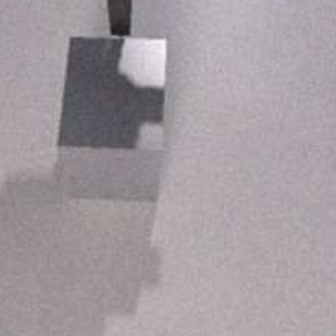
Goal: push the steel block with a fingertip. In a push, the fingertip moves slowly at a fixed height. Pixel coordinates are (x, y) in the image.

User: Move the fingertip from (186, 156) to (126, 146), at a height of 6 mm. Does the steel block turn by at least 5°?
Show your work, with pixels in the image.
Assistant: In the image, it goes mostly left.
The center of mass is at (115, 121). Projected to the push's height, it's at (116, 144).
The push's line passes through the center of mass.
Pushing left, through the center of mass, slides it with almost no turn.
Answer: No
